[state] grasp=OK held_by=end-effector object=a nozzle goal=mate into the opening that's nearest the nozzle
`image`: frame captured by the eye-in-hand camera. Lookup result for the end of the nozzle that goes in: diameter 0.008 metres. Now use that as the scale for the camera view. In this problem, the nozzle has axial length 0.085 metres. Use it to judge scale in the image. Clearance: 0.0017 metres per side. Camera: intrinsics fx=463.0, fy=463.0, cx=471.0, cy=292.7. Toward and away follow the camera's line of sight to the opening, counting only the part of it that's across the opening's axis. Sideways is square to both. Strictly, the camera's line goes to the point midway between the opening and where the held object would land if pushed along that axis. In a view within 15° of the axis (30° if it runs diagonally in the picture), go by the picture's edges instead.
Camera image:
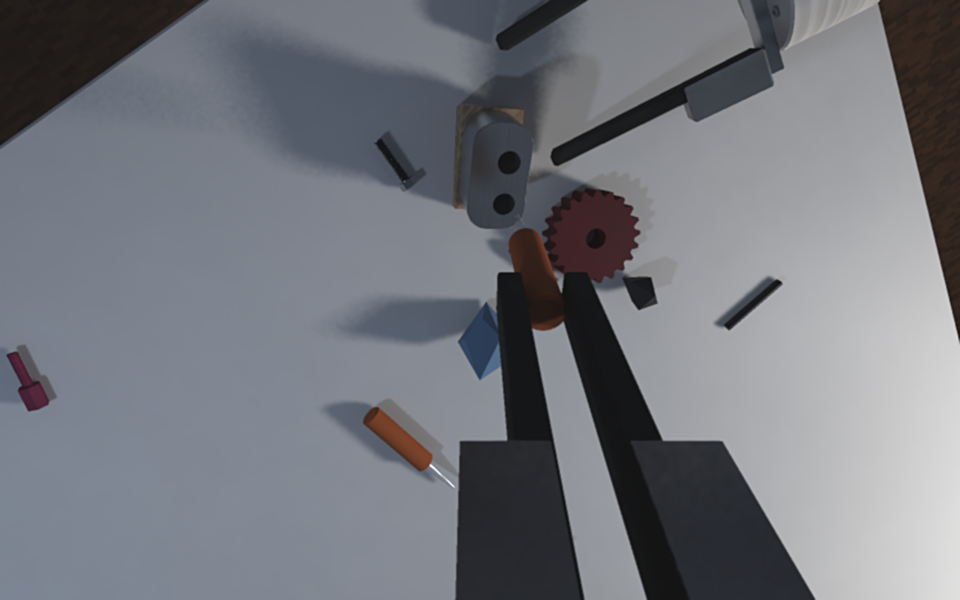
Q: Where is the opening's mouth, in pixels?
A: [503, 204]

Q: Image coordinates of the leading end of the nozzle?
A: [516, 215]

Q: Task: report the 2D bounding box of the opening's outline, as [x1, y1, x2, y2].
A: [492, 193, 514, 214]

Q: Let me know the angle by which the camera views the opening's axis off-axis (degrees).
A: 23.9°

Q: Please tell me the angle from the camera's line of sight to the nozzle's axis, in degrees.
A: 23.0°

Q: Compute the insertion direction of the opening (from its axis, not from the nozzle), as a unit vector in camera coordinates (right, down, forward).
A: [-0.14, -0.52, 0.84]

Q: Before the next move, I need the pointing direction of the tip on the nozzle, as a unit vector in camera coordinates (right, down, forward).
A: [-0.03, -0.52, 0.85]

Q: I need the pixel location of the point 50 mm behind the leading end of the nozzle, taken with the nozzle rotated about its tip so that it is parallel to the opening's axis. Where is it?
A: [546, 263]

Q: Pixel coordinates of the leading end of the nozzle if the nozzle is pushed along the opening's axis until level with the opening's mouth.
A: [510, 204]

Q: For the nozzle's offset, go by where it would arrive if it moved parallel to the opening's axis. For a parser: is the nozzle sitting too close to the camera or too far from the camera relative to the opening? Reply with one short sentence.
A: It is too far from the camera.

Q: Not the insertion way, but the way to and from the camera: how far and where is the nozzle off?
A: 2 mm too far from the camera

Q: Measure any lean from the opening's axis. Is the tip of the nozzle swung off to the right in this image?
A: Yes.

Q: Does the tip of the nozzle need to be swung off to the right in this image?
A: No.
